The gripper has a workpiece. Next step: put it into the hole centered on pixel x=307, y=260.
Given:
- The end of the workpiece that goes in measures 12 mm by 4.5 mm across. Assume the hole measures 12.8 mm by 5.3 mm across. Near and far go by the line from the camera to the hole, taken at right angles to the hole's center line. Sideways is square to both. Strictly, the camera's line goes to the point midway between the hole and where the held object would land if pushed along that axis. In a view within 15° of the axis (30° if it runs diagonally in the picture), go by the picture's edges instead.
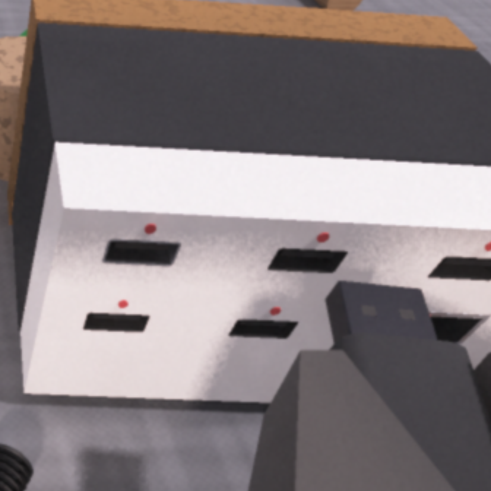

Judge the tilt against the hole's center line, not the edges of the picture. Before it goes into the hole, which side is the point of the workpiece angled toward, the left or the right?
It's angled toward the right.
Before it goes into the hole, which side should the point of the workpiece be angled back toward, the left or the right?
It should be angled back toward the left.
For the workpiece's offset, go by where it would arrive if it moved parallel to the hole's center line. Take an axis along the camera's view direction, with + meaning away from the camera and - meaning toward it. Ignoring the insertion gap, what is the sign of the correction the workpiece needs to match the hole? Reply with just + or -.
+
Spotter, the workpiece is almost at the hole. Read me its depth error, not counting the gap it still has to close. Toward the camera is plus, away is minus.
+6.5 mm
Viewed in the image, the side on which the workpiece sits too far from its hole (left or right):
Right
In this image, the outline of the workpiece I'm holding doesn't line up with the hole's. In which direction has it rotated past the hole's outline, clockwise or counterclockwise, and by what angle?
Counterclockwise, 3°.
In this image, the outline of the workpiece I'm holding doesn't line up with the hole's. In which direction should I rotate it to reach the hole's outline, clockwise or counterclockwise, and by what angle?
Clockwise, 3°.
